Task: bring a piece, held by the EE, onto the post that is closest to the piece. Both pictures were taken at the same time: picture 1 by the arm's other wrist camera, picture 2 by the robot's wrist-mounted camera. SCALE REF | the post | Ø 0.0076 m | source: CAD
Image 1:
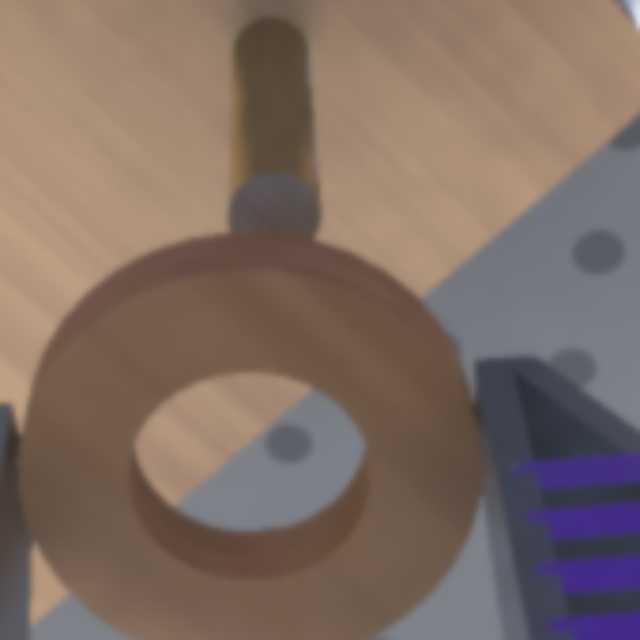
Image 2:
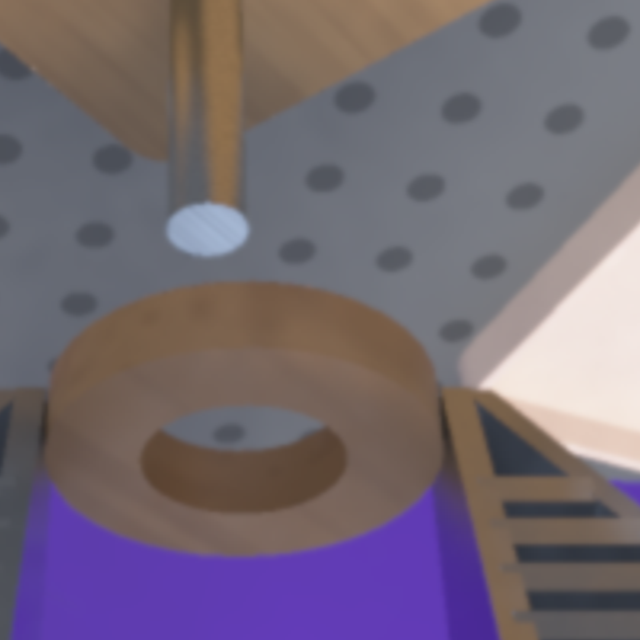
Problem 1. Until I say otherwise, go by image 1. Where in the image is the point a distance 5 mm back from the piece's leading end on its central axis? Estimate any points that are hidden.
(249, 469)
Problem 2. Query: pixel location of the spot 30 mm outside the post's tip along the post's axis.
(279, 396)
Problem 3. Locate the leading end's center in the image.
(249, 433)
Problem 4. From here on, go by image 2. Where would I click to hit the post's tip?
(207, 230)
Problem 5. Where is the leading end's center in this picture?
(242, 397)
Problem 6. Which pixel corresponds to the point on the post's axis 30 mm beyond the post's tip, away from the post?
(209, 506)
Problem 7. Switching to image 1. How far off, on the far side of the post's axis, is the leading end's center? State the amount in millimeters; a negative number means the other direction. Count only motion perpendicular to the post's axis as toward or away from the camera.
+6.8
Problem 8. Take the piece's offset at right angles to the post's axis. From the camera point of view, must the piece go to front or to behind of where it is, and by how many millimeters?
To front, 6.8 mm
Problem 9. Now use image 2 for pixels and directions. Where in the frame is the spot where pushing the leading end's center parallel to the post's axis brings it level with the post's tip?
(237, 184)
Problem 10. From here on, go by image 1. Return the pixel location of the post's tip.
(274, 216)
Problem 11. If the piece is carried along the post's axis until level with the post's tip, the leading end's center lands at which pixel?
(249, 291)
